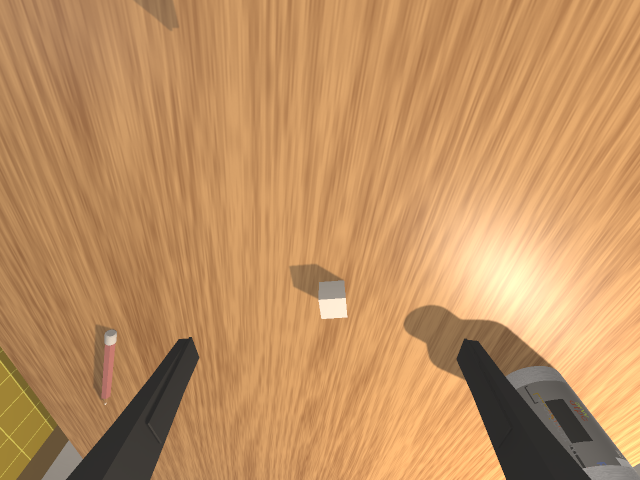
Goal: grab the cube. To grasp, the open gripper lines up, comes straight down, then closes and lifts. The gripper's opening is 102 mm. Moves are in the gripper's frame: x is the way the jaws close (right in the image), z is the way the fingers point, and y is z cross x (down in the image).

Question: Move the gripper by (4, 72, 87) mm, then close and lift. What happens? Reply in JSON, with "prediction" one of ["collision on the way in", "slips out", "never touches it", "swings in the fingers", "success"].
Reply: {"prediction": "success"}
